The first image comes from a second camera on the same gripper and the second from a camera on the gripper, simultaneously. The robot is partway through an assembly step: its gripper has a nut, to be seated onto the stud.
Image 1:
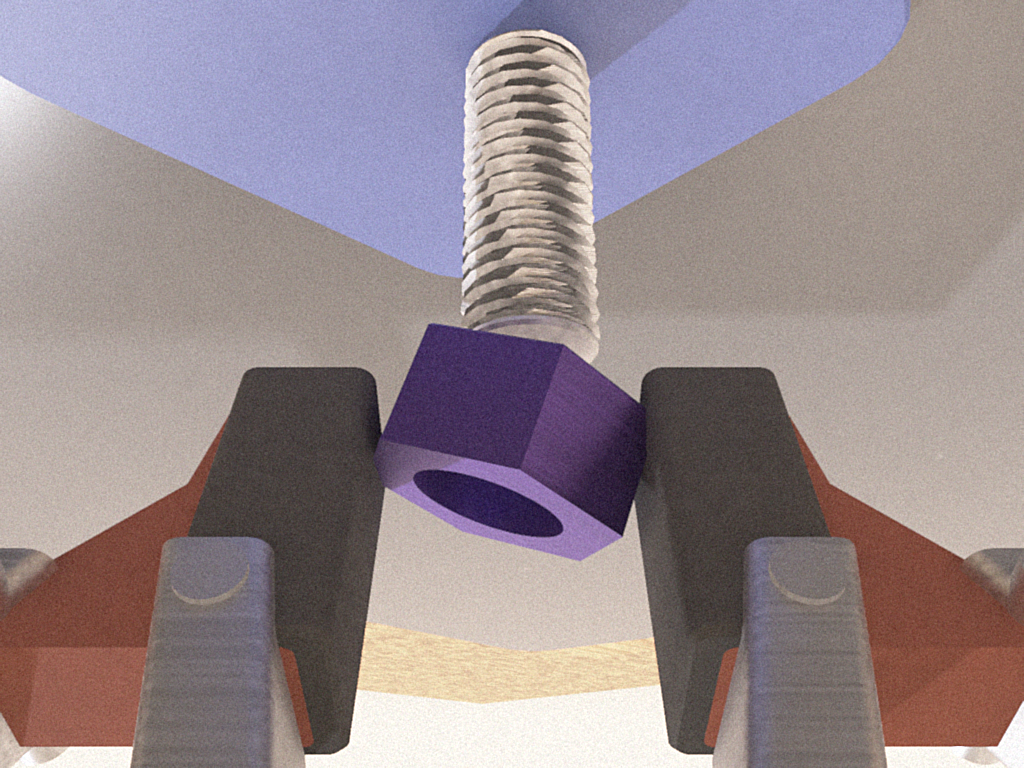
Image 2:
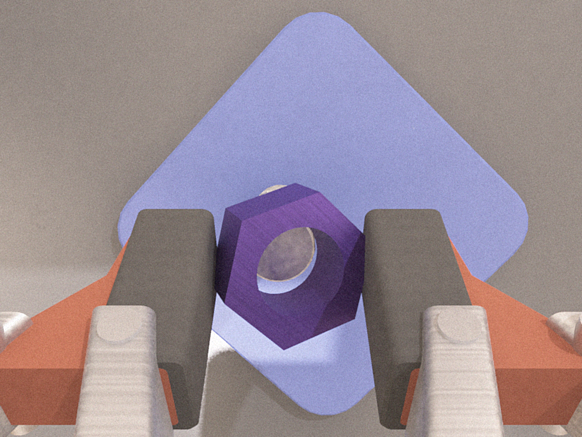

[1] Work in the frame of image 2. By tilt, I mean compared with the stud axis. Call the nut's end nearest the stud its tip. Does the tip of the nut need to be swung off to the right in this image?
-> Yes.
